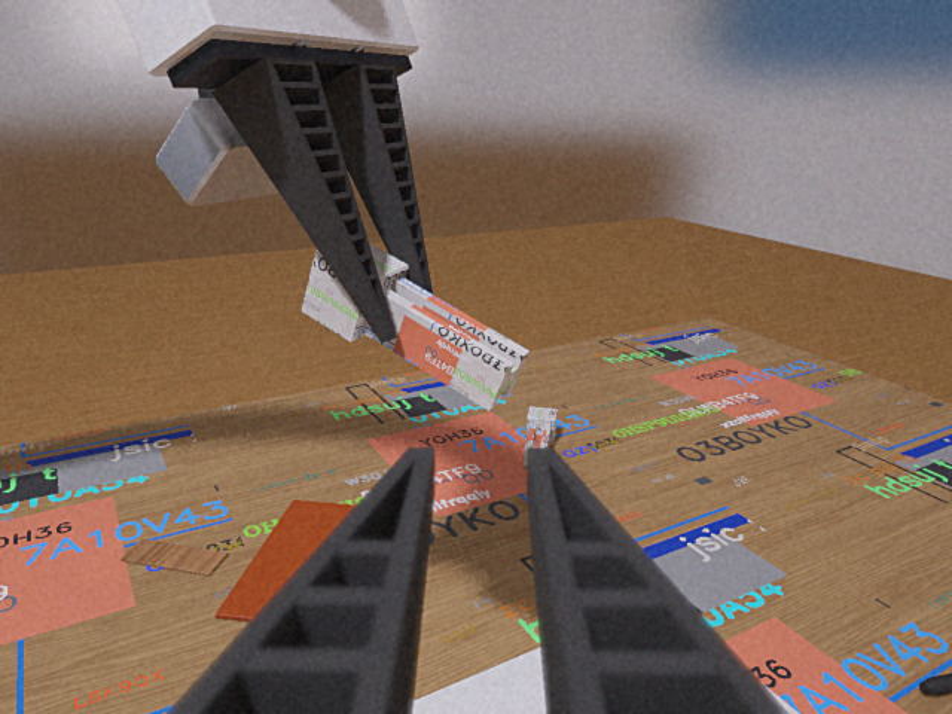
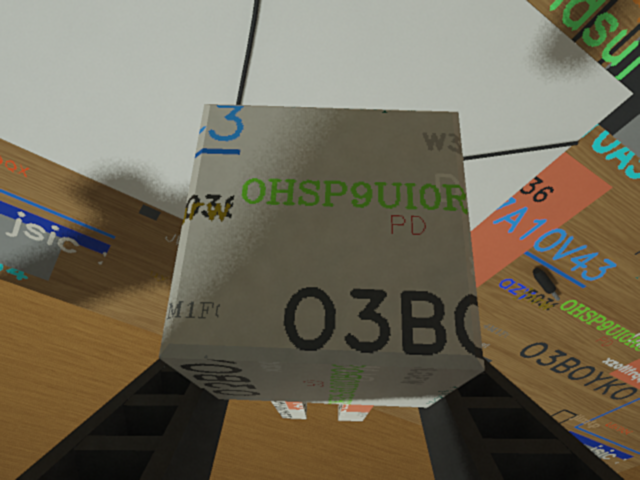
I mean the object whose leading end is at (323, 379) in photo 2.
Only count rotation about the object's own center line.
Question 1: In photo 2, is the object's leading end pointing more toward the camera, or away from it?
Away
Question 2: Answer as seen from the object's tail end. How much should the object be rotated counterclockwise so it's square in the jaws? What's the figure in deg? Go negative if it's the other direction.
2
